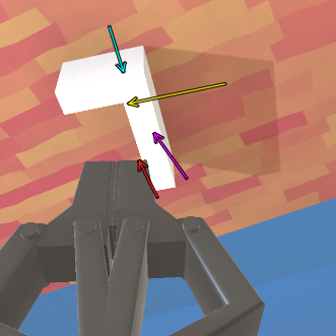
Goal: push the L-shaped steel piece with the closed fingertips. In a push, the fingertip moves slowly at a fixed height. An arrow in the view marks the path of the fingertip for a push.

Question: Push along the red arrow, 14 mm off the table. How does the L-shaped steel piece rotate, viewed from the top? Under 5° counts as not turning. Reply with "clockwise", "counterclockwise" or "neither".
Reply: neither
